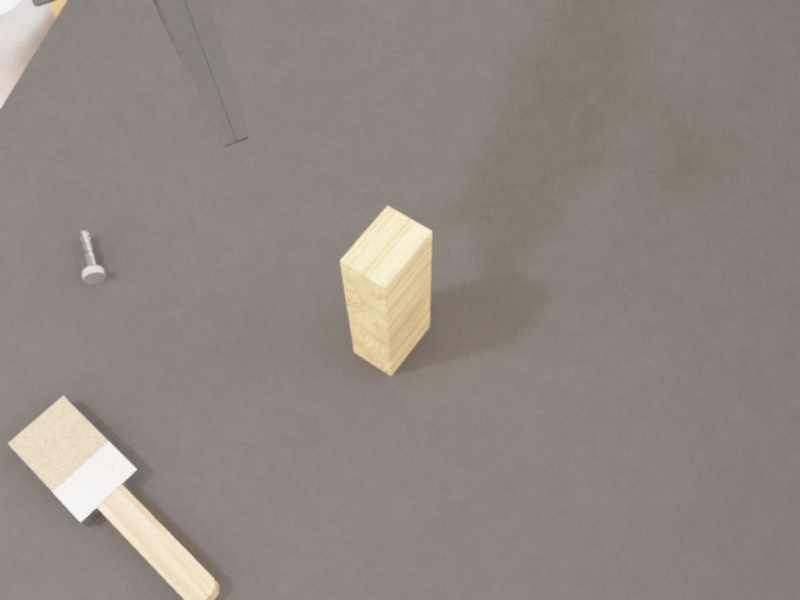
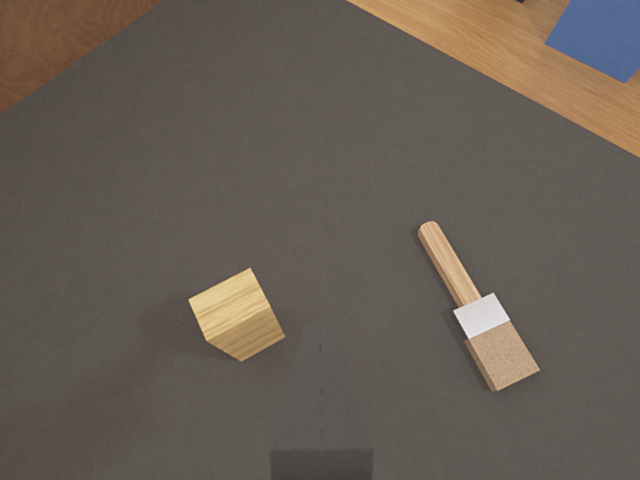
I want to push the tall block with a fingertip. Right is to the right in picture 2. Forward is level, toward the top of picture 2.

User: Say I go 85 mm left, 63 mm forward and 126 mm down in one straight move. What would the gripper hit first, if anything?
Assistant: The tall block
